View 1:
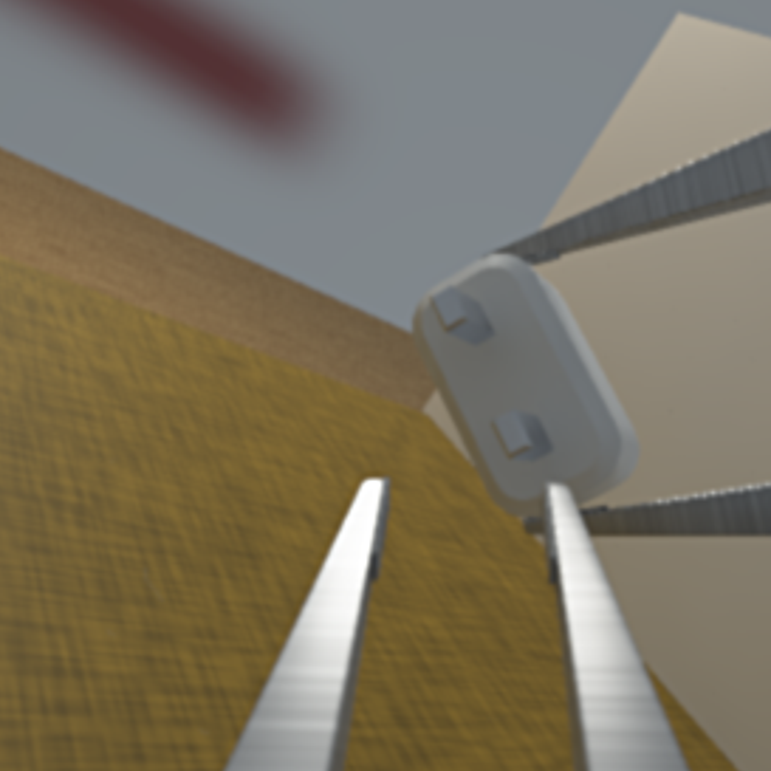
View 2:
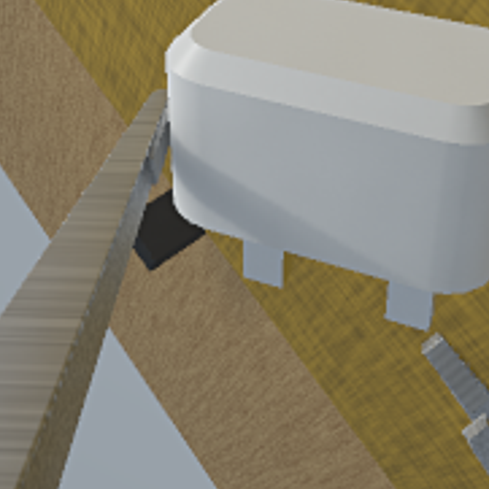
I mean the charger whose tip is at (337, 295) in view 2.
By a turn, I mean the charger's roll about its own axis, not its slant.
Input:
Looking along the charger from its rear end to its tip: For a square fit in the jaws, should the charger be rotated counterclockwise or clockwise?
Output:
Counterclockwise
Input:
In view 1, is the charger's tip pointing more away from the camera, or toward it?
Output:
Toward
